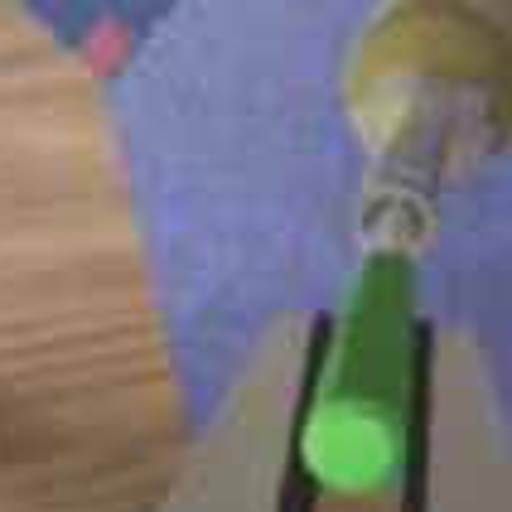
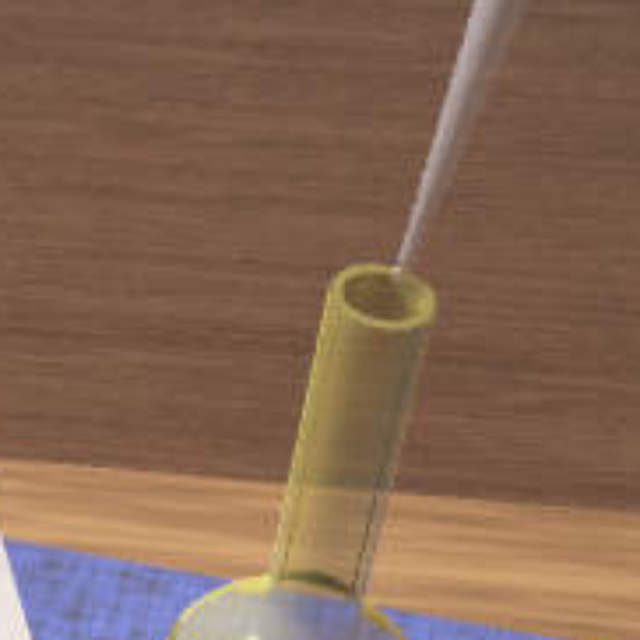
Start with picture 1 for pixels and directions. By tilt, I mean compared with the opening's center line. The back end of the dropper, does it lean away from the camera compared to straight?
No

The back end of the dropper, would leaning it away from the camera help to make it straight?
Yes

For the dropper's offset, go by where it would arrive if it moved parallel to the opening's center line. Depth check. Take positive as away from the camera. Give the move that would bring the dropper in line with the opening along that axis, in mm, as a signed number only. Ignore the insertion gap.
+4.3

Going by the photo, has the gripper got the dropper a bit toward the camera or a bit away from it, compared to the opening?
A bit toward the camera, 4.3 mm.

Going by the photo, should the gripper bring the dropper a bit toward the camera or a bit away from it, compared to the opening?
A bit away from the camera, 4.3 mm.
